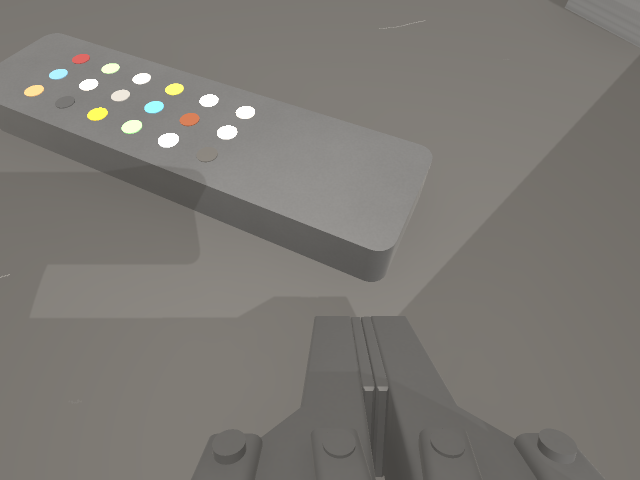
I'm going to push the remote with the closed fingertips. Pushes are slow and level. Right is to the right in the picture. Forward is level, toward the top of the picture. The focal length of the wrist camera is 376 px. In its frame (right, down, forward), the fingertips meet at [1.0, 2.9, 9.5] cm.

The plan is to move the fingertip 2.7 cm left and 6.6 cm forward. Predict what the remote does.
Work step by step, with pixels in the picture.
The push goes from [359, 352] to [271, 165].
In the picture, it goes mostly up.
The center of mass is at [188, 136]. Projected to the push's height, it's at [186, 131].
The push's line passes right of the center of mass.
Pushing up, right of the center of mass, turns it counterclockwise.
Answer: It slides, and turns counterclockwise by about 20° (seen from above).
